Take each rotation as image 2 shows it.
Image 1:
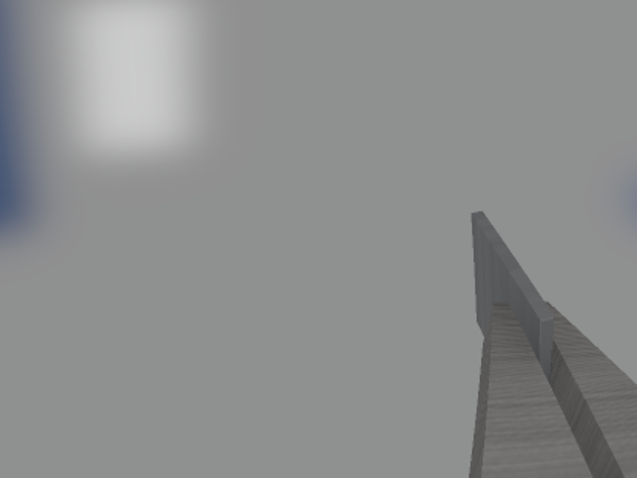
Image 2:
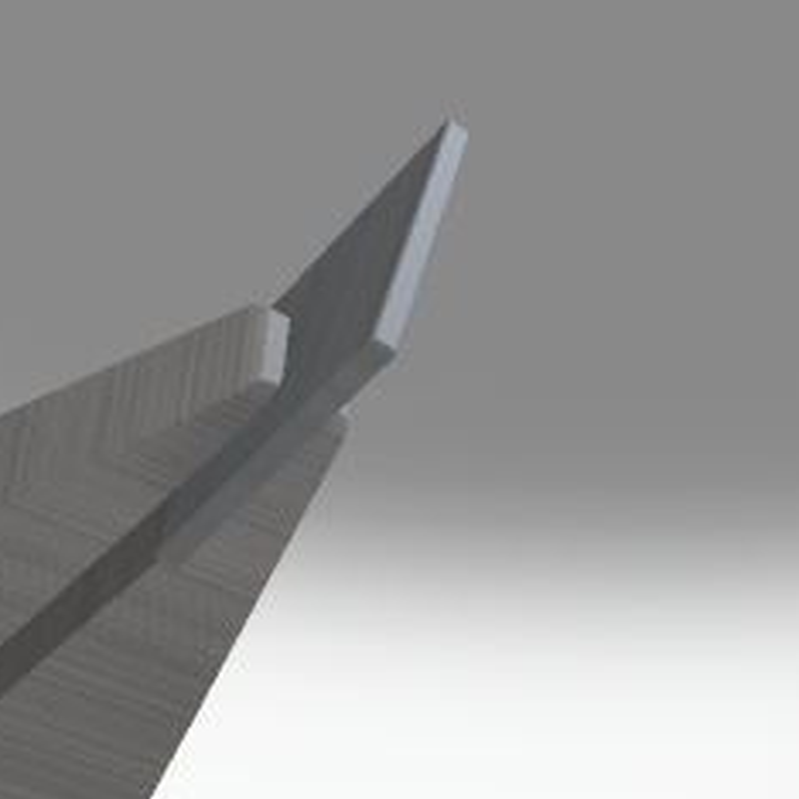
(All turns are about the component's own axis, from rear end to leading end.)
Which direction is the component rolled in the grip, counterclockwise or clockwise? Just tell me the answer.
Clockwise
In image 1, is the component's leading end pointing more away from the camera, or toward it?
Away
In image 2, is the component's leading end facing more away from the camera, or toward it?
Toward
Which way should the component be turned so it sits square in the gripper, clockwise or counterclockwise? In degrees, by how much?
13° counterclockwise
